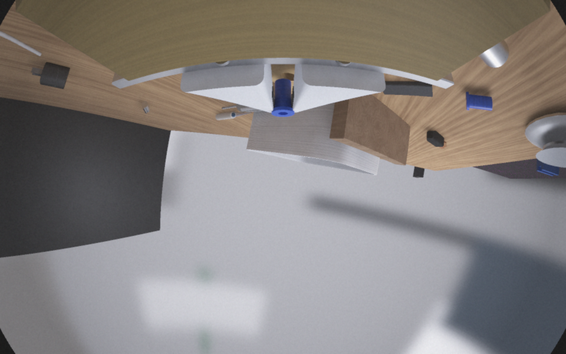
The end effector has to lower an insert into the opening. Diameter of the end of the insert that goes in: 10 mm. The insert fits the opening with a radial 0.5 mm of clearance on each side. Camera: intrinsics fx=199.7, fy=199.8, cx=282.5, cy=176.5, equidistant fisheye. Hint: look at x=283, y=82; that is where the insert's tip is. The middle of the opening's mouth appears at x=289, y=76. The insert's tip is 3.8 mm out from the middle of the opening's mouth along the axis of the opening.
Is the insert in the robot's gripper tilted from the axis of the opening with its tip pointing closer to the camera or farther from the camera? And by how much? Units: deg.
4° farther

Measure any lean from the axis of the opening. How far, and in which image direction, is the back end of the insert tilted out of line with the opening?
10° to the right

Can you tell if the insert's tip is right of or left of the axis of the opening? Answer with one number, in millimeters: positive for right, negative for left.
-3.1

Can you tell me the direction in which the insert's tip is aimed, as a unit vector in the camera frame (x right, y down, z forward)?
[0.00, -1.00, 0.00]

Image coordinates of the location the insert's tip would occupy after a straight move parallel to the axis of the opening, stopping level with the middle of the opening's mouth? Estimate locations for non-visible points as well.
x=284, y=77

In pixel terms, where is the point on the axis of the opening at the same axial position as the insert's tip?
x=288, y=82

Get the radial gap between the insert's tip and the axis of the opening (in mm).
3.5
